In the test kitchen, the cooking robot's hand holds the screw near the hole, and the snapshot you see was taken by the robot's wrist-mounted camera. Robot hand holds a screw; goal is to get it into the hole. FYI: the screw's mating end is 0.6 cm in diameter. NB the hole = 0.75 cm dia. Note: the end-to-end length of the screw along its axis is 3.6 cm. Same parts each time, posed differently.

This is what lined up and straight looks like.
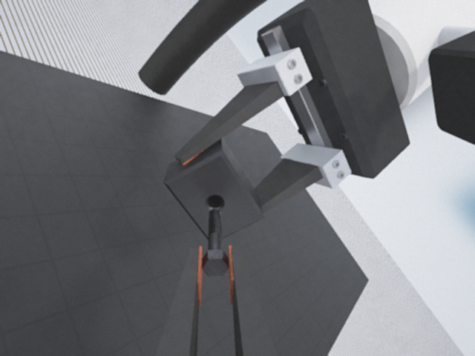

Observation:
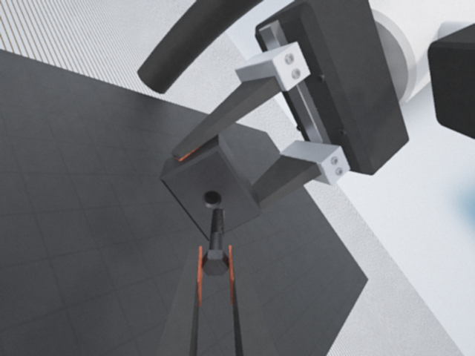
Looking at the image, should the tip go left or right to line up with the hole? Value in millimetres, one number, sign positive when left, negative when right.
3.2
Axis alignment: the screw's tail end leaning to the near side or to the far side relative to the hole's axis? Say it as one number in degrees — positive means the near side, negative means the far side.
-1
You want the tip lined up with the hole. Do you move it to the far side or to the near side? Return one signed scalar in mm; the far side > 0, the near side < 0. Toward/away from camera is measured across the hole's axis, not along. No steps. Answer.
-1.9
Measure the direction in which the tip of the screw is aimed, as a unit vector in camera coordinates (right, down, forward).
[-0.02, -0.46, 0.89]

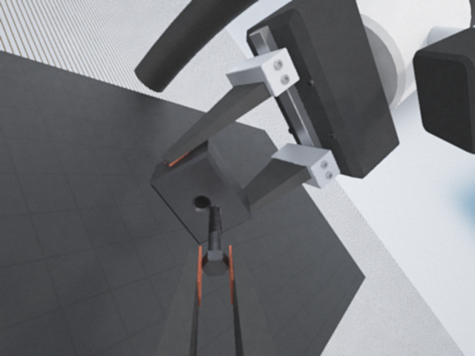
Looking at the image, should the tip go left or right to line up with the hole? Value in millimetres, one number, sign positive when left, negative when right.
6.7
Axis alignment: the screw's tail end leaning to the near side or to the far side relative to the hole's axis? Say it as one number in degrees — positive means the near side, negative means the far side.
-3
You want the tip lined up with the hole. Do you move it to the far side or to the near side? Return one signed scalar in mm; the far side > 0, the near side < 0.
3.0
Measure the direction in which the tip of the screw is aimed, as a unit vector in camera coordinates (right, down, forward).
[-0.07, -0.50, 0.86]

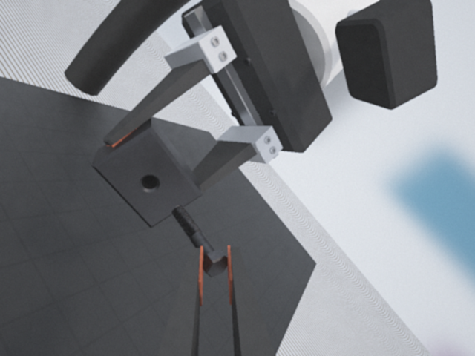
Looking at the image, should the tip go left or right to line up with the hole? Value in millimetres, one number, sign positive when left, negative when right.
11.5
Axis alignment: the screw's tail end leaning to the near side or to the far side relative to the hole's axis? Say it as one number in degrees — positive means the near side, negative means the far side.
-11
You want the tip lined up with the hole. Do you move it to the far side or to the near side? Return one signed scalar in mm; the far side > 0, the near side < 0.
-4.6
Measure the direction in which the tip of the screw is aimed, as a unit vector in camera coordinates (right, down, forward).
[-0.55, -0.52, 0.65]
